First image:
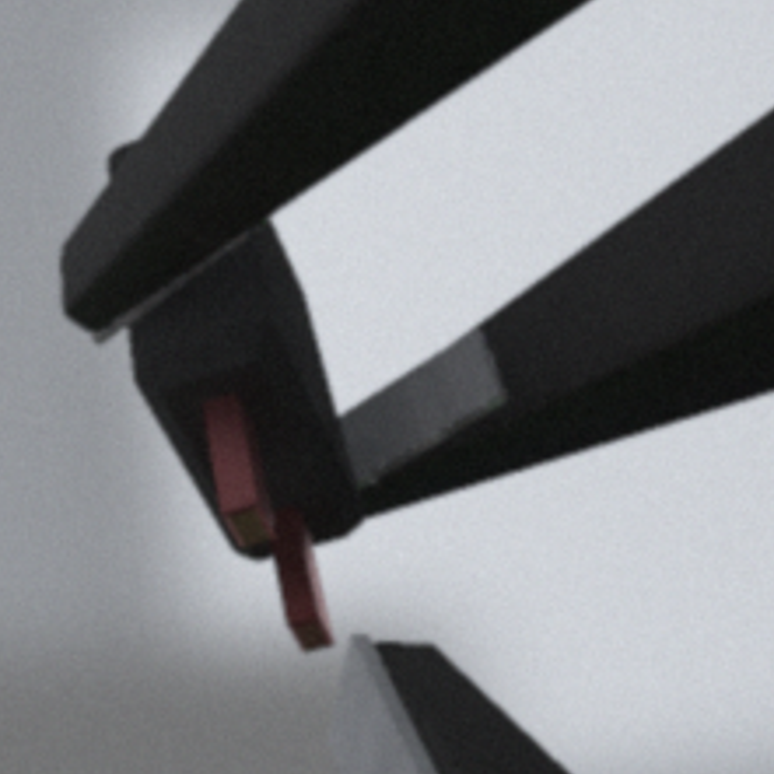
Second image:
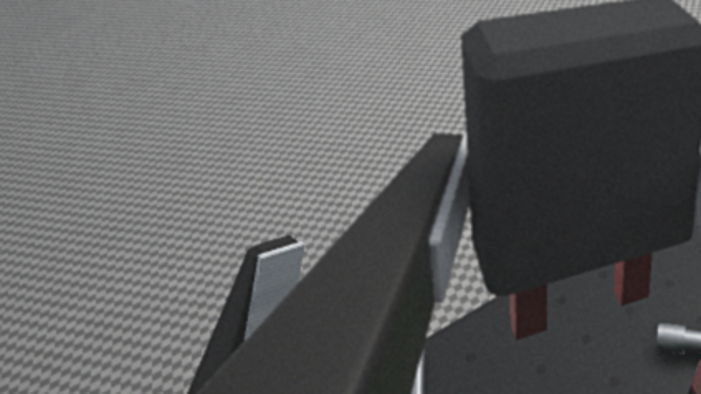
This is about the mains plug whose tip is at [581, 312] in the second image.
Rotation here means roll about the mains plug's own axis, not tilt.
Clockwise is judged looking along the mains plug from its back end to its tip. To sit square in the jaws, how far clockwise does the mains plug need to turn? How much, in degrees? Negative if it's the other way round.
22

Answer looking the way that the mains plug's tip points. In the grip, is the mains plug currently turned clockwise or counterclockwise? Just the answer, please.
Counterclockwise

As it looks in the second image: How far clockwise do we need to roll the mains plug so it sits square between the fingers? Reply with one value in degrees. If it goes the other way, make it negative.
22

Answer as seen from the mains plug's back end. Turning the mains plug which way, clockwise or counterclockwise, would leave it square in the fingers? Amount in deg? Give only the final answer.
Clockwise, 22°
